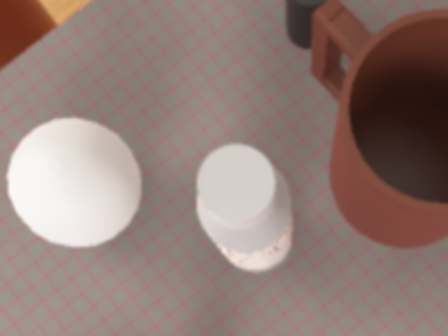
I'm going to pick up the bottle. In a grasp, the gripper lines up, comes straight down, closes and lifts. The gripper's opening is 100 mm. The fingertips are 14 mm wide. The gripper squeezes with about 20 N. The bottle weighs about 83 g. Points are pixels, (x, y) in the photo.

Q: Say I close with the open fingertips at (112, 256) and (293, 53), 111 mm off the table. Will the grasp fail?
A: Yes.
